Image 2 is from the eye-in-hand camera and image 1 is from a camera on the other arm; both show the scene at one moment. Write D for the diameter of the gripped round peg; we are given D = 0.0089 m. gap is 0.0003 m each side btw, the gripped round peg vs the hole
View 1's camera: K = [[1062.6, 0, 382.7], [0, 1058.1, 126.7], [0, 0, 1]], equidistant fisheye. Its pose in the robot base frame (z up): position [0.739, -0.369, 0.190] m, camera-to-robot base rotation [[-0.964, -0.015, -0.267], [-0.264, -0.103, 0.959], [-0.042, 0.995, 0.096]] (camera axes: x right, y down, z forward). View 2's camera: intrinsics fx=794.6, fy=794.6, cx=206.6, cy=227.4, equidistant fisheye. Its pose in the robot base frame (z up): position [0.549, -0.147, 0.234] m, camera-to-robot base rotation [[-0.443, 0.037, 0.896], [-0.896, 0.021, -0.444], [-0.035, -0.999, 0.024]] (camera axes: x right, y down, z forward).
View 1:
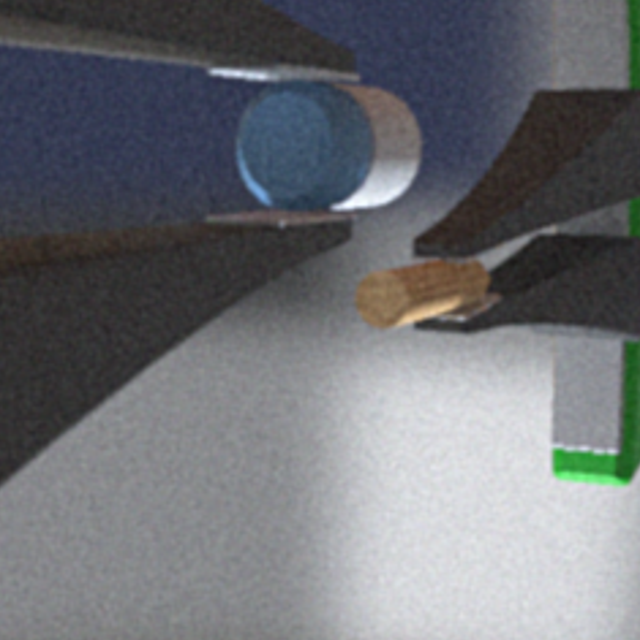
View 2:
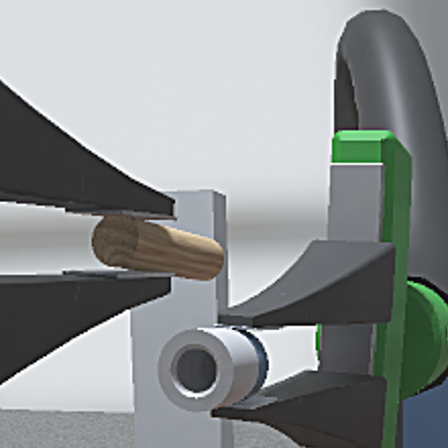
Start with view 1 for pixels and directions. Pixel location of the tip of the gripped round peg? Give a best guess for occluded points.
[381, 300]

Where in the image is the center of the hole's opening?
[366, 146]

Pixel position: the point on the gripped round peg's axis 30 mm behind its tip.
[452, 282]

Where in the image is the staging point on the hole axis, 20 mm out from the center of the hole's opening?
[418, 147]

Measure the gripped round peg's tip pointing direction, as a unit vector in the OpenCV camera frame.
[-0.42, -0.05, -0.91]

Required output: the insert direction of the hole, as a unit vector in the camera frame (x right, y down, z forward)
[-0.42, -0.02, -0.91]

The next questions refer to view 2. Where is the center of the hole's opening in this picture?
[194, 370]

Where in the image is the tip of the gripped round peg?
[204, 259]

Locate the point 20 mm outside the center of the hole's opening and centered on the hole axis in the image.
[150, 377]

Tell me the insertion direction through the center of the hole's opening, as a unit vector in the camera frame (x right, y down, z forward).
[0.40, 0.10, 0.91]

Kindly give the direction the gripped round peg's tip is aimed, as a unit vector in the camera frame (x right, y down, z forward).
[0.40, 0.12, 0.91]

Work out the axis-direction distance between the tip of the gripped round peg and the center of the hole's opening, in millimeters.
2.6 mm

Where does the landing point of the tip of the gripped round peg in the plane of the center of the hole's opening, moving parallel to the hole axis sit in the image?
[209, 260]

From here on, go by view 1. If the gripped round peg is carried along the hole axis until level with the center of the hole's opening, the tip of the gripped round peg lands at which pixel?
[374, 302]

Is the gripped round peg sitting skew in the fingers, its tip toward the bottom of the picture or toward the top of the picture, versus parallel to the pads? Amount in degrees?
up, 5 degrees

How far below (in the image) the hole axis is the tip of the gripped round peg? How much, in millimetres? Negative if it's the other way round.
23.3

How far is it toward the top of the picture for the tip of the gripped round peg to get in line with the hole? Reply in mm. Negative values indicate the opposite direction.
23.3

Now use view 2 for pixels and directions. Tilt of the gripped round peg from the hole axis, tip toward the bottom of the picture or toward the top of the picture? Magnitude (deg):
down, 1 degree
